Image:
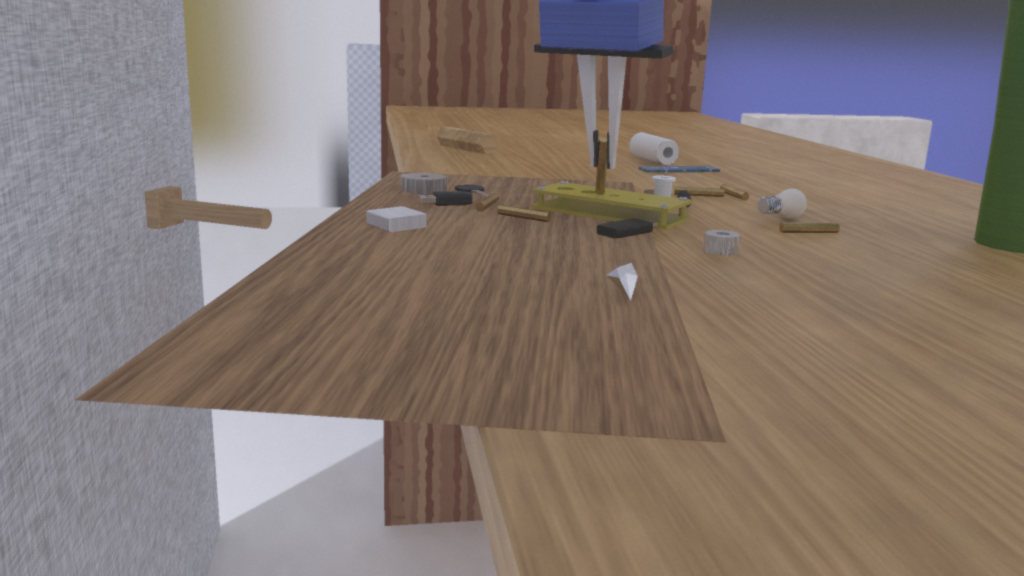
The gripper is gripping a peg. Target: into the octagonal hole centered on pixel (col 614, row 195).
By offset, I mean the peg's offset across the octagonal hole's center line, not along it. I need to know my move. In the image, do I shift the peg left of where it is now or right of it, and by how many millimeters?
Right of it, 11.7 mm
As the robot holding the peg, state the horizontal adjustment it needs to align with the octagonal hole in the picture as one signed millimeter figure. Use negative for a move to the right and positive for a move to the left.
-11.7 mm
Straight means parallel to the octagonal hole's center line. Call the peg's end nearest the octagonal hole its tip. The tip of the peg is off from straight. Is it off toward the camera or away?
away
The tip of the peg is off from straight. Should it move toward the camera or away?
toward
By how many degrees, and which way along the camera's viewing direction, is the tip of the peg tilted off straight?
14.9° away from the camera
